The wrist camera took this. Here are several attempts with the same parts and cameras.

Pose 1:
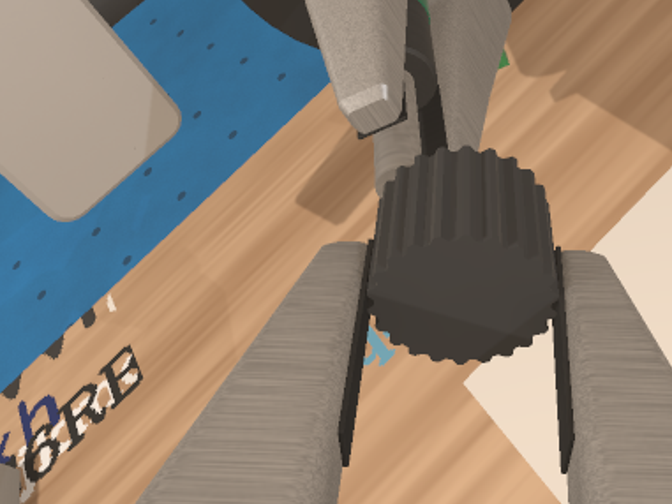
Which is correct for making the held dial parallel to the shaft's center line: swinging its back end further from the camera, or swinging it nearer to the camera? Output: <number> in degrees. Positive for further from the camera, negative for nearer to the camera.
3
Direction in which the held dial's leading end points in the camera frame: [-0.02, -0.60, 0.80]

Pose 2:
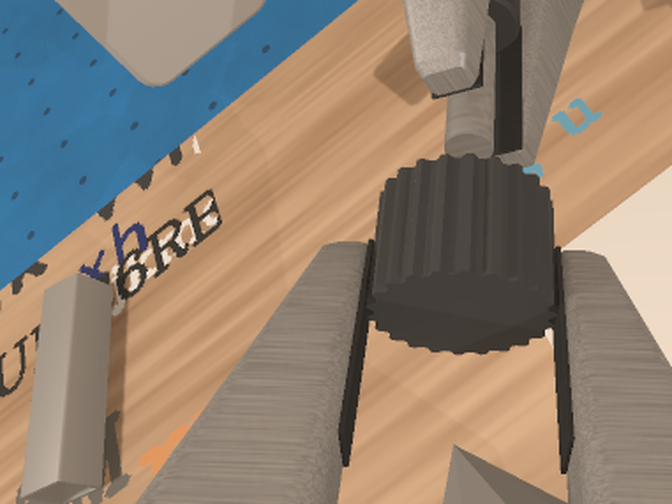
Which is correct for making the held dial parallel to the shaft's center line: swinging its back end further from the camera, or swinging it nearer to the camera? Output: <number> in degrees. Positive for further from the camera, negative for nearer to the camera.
0
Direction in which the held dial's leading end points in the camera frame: [0.02, -0.78, 0.62]
